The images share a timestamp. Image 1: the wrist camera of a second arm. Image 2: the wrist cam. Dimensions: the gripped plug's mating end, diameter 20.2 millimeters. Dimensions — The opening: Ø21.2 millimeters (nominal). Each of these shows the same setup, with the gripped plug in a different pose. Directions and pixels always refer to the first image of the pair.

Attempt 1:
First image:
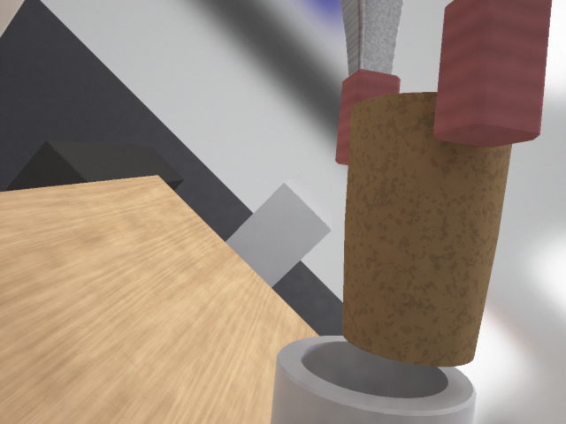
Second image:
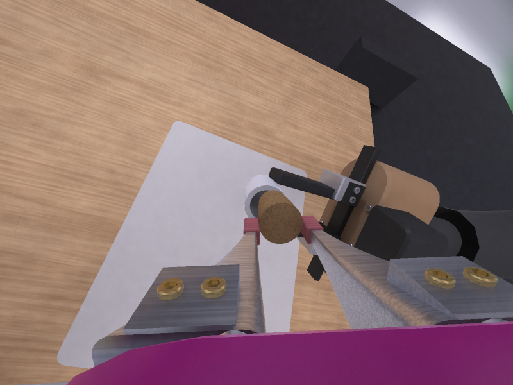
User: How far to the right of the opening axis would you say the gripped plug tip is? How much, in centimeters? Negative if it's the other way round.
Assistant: 0.44
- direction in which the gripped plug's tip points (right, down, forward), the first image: [-0.10, 1.00, 0.02]

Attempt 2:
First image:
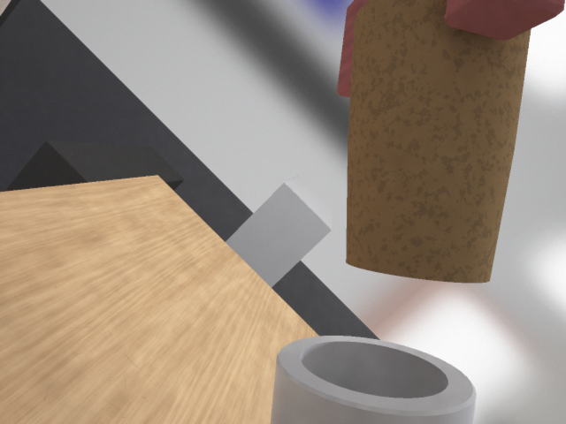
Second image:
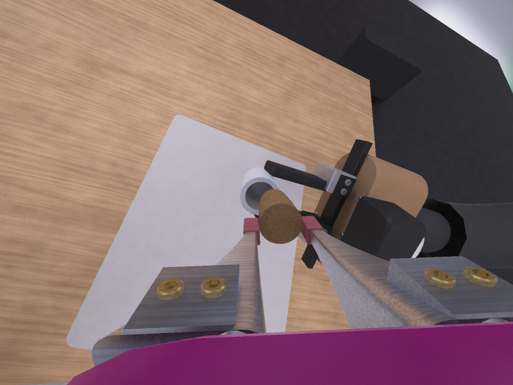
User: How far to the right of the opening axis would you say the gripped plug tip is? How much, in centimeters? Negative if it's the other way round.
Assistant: 0.44
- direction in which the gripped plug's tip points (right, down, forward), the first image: [-0.09, 1.00, 0.00]

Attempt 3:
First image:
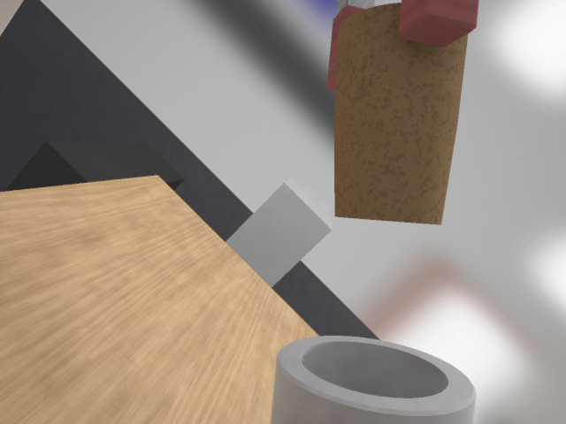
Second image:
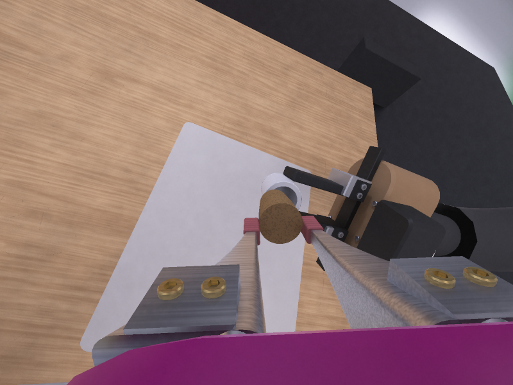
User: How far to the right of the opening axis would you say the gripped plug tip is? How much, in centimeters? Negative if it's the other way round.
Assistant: 0.02
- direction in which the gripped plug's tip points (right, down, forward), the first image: [-0.08, 1.00, 0.00]

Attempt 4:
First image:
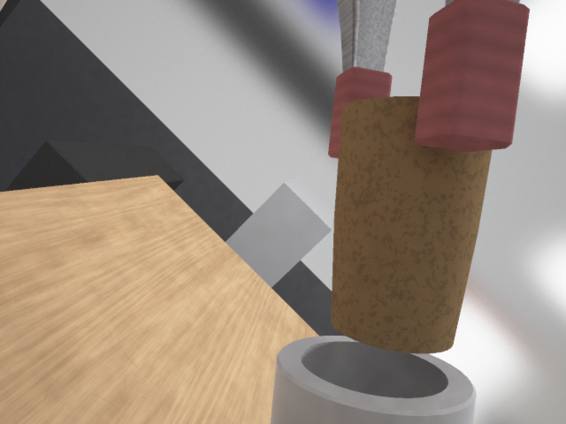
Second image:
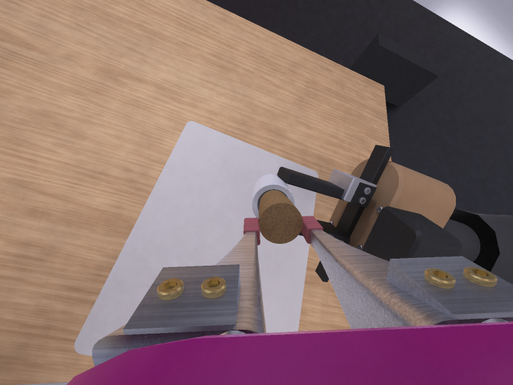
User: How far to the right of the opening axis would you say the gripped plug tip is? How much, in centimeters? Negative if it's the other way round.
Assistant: 0.21
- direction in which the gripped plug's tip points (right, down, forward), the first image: [-0.10, 0.99, 0.05]
